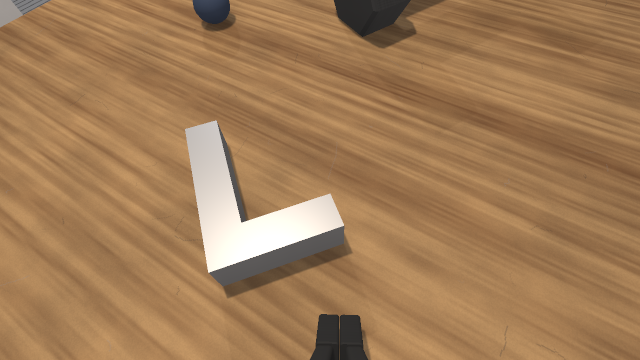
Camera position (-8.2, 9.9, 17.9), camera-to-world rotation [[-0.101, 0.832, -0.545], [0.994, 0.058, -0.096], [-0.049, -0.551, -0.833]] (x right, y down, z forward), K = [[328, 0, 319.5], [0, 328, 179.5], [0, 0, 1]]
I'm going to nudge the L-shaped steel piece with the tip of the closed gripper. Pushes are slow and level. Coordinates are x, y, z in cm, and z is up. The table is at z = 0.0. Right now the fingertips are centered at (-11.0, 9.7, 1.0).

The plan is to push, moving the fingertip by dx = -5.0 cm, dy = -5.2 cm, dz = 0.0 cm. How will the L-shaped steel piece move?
It slides along with almost no turn.
